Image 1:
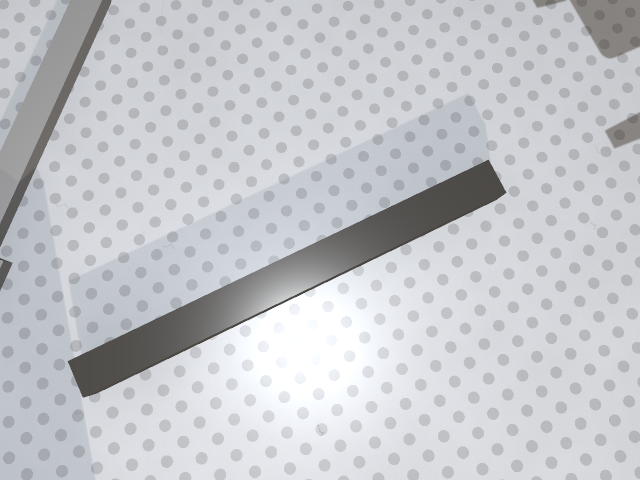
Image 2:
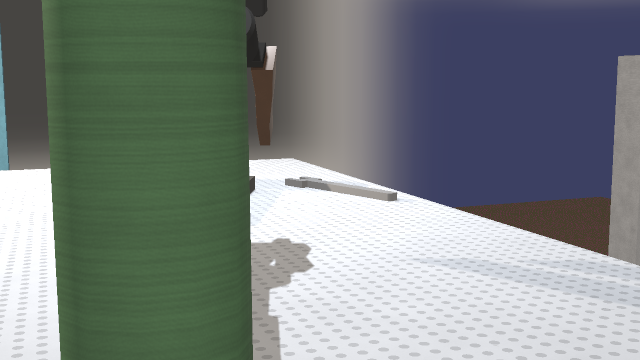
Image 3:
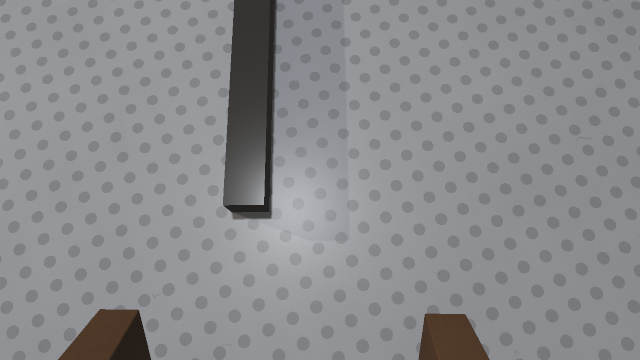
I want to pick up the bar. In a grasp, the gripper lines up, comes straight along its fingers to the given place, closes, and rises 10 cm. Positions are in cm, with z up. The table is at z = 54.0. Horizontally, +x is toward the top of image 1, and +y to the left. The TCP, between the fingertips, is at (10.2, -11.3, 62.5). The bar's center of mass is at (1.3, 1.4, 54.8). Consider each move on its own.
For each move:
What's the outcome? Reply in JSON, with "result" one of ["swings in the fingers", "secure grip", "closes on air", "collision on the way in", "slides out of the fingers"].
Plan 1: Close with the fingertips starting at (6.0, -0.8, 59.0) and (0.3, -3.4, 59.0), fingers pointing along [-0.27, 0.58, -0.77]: {"result": "closes on air"}
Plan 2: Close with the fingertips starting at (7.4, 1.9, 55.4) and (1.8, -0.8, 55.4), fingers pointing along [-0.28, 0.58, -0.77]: {"result": "collision on the way in"}
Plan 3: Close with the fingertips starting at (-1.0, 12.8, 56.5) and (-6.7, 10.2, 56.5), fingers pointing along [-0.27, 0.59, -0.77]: {"result": "closes on air"}
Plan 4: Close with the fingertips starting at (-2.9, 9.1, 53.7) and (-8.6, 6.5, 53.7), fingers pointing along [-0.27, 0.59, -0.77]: {"result": "collision on the way in"}
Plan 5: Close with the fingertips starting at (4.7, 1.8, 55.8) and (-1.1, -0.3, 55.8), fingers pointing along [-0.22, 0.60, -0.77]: {"result": "secure grip"}
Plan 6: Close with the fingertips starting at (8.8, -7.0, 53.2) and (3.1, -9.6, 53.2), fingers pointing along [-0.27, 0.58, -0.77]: {"result": "collision on the way in"}
